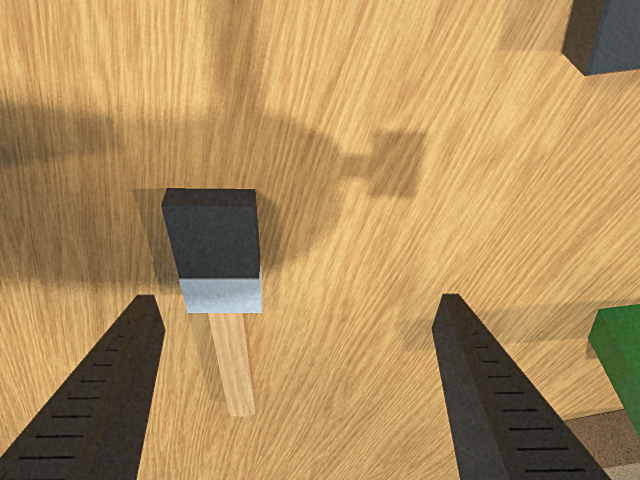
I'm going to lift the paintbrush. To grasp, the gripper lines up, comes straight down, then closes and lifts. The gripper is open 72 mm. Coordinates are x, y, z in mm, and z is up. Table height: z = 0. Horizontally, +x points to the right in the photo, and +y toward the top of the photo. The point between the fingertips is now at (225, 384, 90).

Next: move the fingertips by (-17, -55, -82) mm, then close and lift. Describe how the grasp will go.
A finger hits the paintbrush on the way in.
